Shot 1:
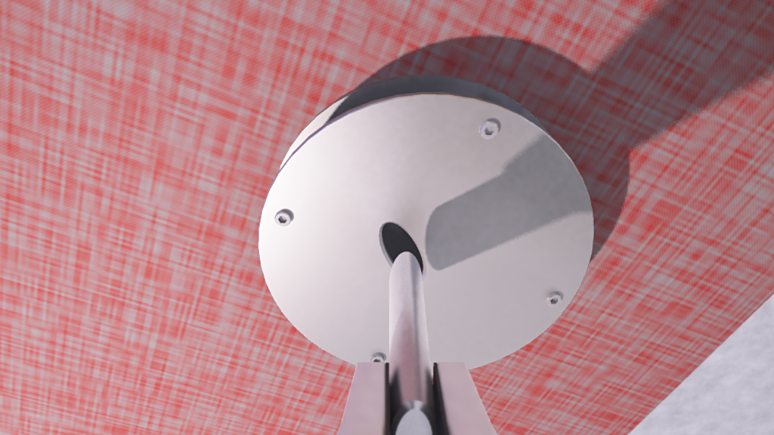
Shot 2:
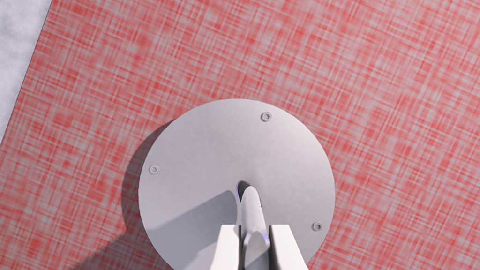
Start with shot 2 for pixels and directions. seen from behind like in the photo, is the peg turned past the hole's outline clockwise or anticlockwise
clockwise

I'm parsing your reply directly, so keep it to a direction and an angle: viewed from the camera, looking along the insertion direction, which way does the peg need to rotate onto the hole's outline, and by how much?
counterclockwise 25°

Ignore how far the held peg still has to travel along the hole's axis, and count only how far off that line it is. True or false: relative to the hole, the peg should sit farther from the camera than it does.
True

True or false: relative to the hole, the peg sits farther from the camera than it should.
False
